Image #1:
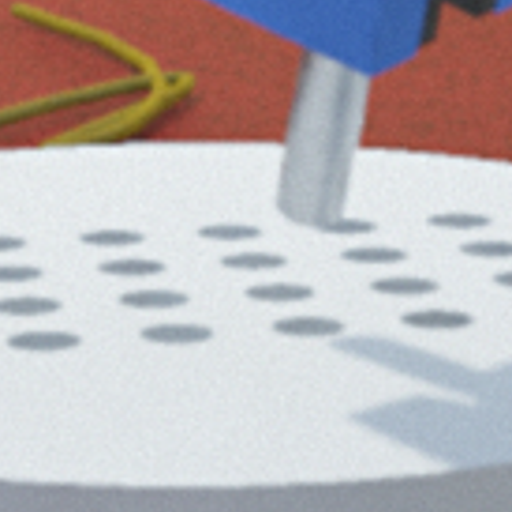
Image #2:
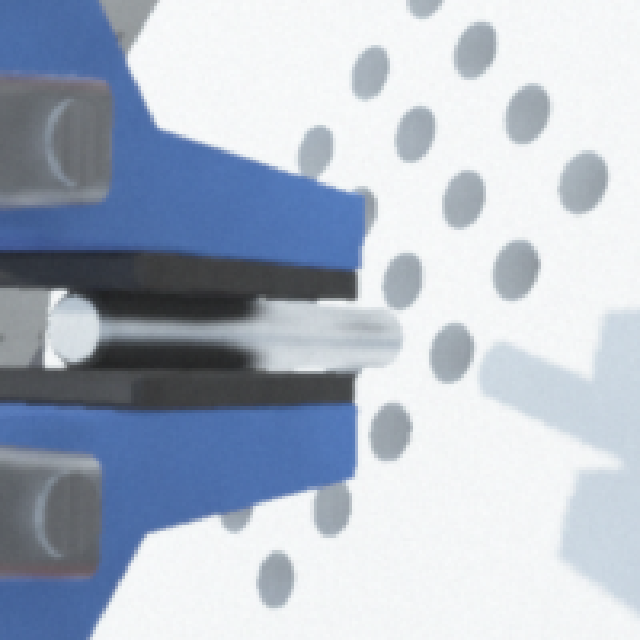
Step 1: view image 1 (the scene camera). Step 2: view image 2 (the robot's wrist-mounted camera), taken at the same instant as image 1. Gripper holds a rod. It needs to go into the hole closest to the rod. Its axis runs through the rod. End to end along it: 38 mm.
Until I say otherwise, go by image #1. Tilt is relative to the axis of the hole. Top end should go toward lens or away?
away

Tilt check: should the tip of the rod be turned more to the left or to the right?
right
